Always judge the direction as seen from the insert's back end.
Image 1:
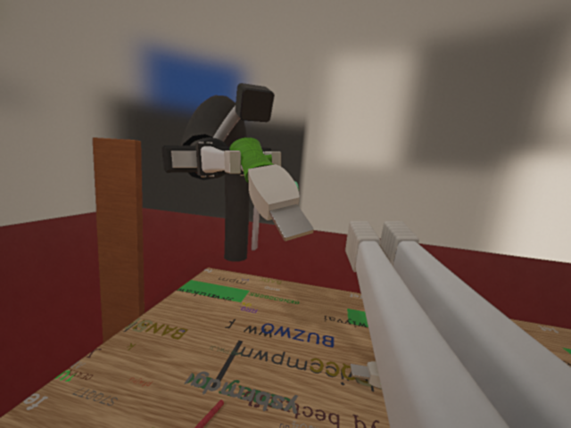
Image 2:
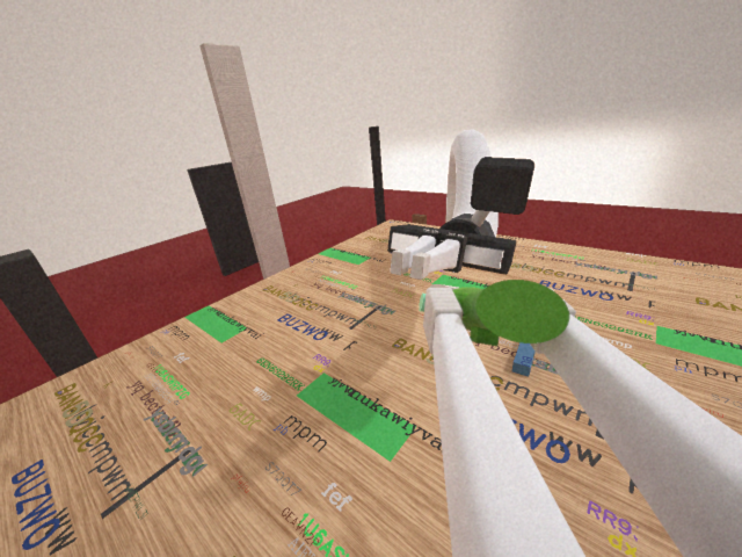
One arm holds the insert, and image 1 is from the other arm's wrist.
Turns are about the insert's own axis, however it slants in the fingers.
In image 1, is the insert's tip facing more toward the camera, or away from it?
toward
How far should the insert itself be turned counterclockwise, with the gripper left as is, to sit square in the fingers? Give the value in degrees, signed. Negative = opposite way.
9
